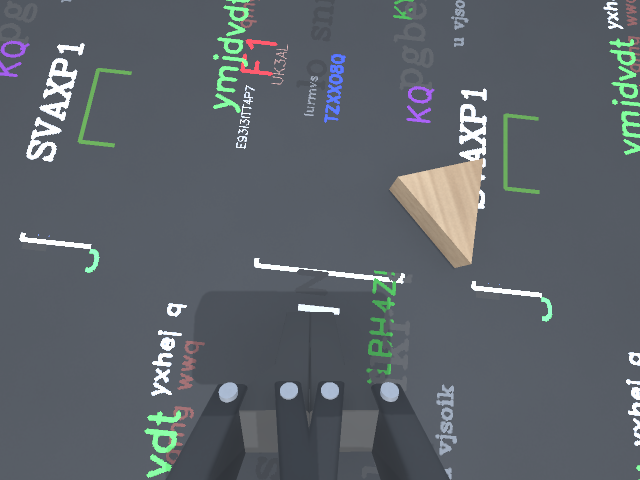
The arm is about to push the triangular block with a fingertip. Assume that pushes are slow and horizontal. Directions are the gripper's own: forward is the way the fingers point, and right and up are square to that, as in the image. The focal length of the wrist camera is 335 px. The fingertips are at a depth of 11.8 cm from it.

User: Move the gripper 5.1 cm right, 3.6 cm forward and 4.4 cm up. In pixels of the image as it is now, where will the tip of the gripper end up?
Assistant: [442, 179]

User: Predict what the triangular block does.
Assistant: It slides, and turns clockwise by about 35° (seen from above).

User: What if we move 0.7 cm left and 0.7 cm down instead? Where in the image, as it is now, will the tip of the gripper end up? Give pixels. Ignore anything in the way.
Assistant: [289, 345]

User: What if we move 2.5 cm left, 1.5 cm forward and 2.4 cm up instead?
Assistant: [241, 249]
